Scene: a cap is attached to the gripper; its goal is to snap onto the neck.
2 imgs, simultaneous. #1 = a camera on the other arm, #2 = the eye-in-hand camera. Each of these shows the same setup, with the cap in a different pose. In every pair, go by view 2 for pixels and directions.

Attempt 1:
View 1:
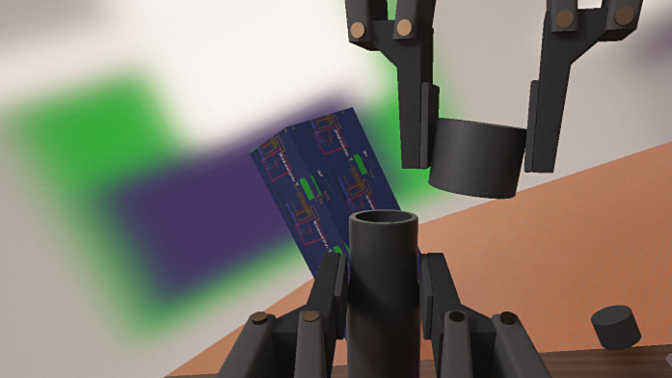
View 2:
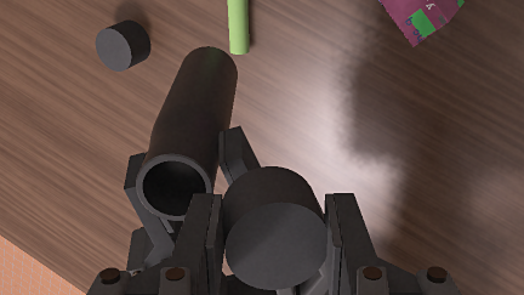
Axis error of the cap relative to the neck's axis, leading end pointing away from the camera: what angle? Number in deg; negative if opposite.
2
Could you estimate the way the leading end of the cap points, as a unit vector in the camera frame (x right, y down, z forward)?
[-0.13, -0.46, 0.88]
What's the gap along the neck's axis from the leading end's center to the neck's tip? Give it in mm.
12 mm

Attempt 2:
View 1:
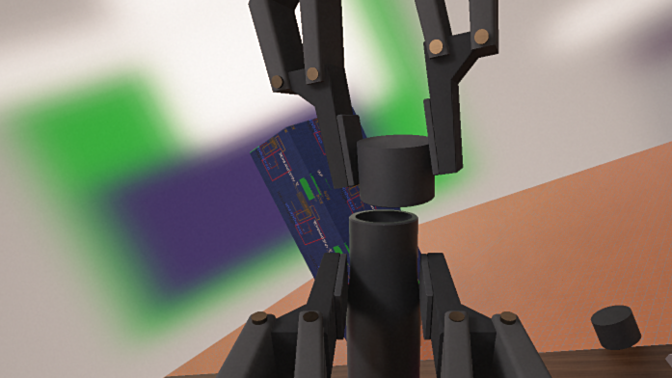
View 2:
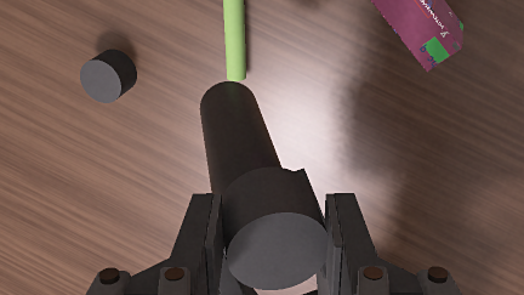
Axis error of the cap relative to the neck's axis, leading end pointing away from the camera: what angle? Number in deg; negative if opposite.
-7
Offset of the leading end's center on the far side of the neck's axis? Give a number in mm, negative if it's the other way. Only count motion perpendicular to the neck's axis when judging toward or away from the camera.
-16
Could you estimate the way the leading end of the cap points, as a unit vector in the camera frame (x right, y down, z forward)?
[-0.17, -0.58, 0.80]
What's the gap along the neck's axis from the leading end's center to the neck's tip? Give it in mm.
5 mm

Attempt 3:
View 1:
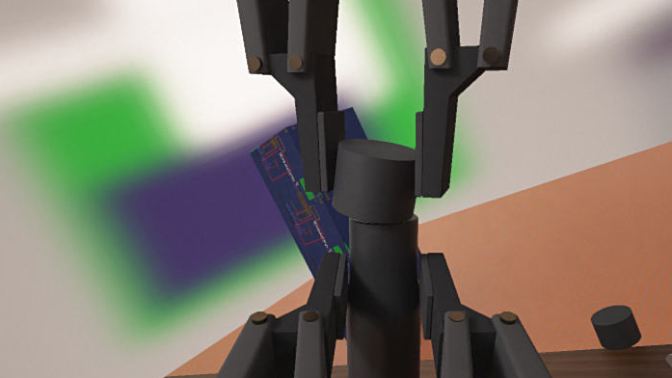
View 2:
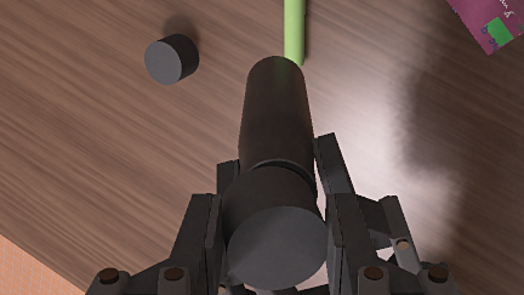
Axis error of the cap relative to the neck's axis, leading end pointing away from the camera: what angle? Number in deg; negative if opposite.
-5
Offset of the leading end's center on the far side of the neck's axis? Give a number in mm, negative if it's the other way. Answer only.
2
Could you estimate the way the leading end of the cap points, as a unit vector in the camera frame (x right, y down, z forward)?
[-0.18, -0.51, 0.84]
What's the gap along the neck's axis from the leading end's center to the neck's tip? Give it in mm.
3 mm

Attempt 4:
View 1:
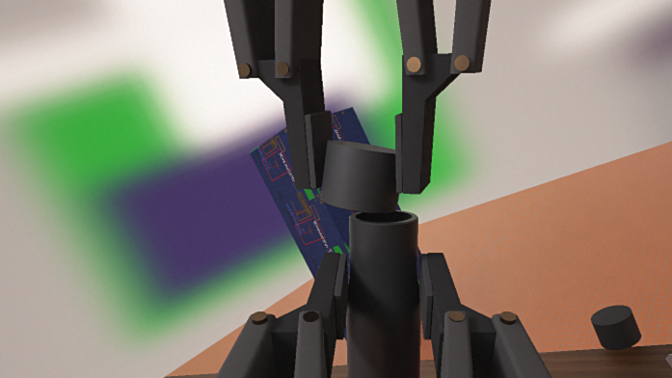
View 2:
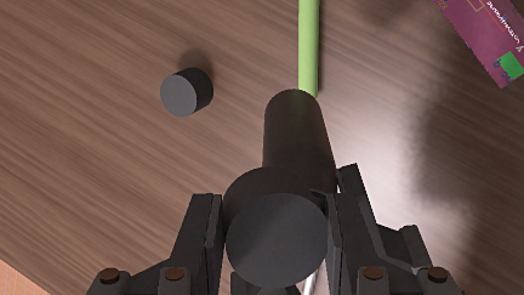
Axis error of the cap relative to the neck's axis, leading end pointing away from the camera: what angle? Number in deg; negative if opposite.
2
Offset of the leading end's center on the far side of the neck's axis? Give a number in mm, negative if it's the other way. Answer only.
-7
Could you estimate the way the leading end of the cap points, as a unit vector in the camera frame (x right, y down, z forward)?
[-0.16, -0.34, 0.92]
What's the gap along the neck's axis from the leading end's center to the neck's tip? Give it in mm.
3 mm

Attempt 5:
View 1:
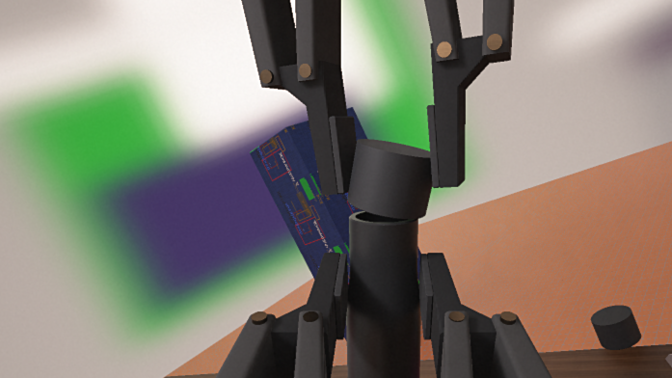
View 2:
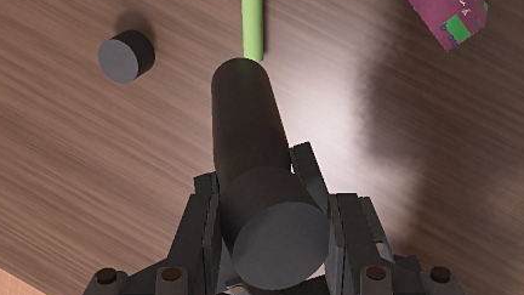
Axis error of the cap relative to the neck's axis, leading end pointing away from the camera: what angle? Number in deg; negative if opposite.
-2
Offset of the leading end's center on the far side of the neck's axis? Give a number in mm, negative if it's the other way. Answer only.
-3
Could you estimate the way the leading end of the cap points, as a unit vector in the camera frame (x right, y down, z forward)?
[-0.30, -0.46, 0.84]
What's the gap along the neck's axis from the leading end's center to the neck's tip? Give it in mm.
3 mm
